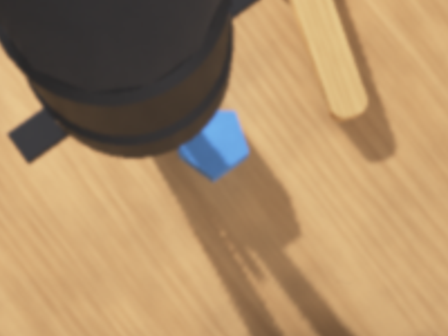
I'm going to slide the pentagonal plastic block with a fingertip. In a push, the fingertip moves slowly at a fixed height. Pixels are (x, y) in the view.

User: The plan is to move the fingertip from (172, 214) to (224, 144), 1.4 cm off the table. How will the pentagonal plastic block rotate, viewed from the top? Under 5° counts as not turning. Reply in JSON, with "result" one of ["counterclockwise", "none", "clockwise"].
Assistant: {"result": "counterclockwise"}
